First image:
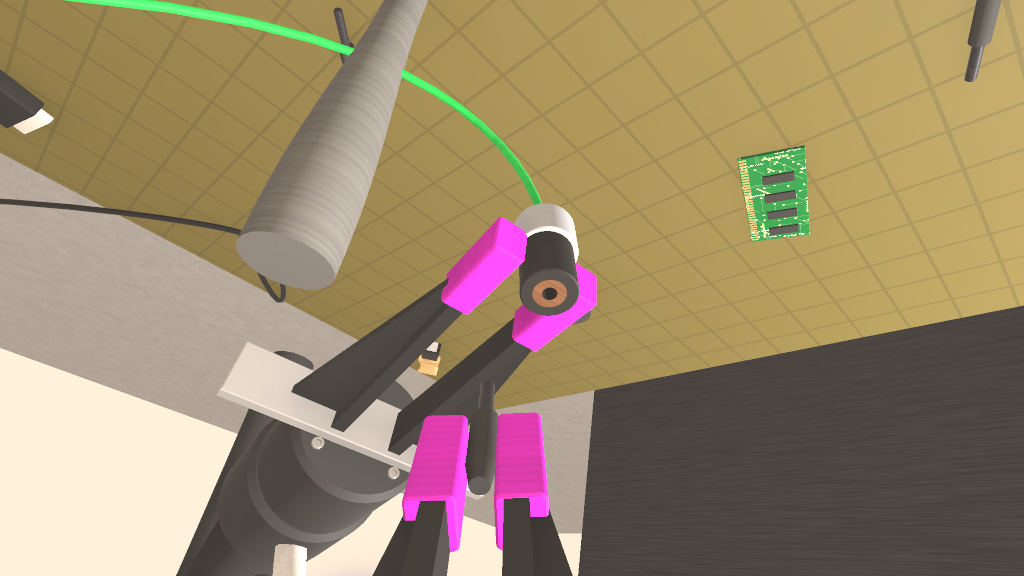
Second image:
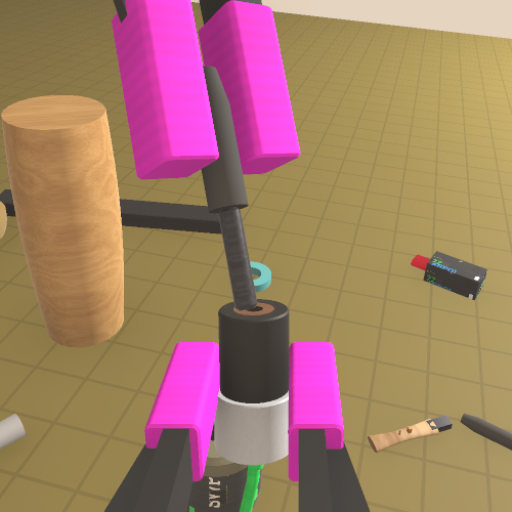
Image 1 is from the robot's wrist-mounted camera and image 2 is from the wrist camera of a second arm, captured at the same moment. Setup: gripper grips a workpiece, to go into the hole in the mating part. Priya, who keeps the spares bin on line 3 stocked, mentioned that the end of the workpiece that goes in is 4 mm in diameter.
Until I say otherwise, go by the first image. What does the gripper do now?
Swing the workpiece's tail end 19° away from the camera, pivoting on its tip. Move the workpiece 17 mm right and 25 mm toward the camera. Then push it straight in.
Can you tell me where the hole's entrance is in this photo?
[549, 293]
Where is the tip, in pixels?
[487, 385]
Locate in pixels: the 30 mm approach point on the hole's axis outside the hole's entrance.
[556, 374]
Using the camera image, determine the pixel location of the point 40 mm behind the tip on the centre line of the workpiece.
[480, 474]
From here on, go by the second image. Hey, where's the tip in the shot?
[247, 309]
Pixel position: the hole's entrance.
[253, 308]
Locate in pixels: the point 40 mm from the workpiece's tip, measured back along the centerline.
[207, 91]
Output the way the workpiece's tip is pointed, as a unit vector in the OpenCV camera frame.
[0.19, 0.98, -0.11]
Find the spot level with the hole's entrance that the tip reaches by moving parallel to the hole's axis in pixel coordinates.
[247, 362]
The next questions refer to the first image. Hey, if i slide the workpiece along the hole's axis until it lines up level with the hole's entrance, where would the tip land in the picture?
[488, 361]
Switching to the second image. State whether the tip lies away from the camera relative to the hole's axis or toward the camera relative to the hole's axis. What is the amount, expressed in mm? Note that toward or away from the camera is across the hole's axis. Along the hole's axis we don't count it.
Toward, 30 mm
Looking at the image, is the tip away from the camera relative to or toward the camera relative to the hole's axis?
Toward
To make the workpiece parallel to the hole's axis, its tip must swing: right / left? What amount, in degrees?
Left, 10°
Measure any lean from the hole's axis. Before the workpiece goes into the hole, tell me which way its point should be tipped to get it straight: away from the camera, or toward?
Away
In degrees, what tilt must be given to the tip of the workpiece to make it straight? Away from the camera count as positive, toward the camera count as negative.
+16°
